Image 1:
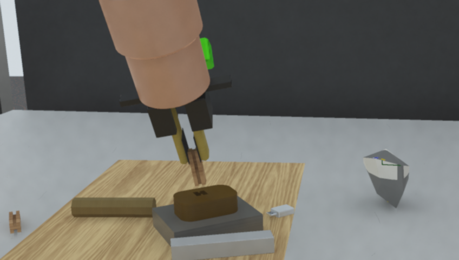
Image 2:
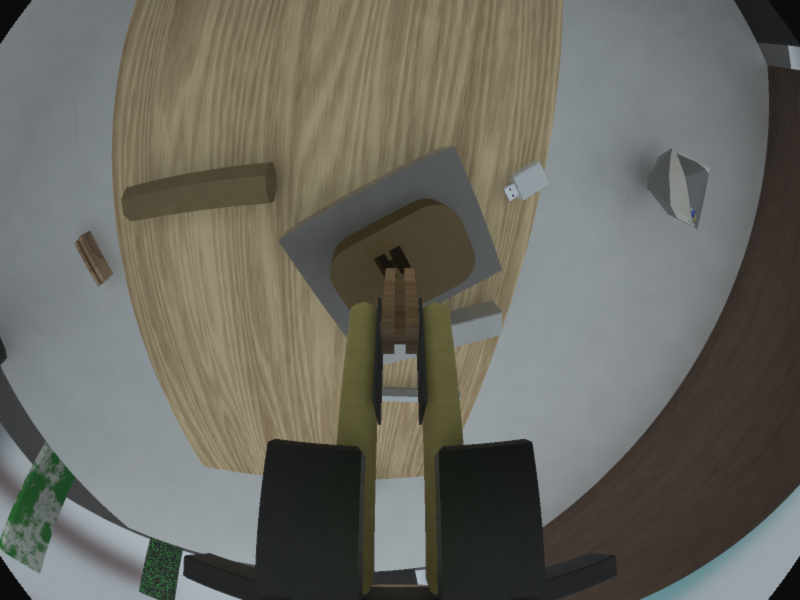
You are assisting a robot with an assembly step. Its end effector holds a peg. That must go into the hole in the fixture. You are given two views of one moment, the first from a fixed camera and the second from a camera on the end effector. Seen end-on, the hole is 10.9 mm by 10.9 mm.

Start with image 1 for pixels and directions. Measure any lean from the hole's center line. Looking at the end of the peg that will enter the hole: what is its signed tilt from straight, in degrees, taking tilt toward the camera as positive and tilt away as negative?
-3°
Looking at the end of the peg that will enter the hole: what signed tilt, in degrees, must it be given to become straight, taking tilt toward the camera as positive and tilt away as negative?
3°
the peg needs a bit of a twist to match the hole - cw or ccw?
ccw
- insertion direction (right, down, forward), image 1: [0.04, 0.97, 0.24]
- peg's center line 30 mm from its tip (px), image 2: [400, 334]
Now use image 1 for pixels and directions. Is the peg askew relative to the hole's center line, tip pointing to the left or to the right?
right
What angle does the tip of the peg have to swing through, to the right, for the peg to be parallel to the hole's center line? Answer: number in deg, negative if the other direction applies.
-9
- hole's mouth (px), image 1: [200, 193]
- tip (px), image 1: [200, 183]
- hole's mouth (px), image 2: [393, 264]
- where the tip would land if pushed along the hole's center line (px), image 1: [201, 194]
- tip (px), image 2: [400, 280]
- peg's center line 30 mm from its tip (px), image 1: [193, 152]
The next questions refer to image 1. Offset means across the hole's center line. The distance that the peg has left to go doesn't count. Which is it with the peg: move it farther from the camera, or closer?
Move it farther from the camera, 2 mm.
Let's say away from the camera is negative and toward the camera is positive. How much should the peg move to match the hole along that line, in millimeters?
-2 mm
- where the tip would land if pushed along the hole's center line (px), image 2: [395, 269]
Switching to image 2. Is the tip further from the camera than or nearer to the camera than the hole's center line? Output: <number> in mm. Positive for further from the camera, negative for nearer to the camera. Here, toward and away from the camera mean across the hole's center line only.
+3
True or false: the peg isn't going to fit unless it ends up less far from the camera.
True
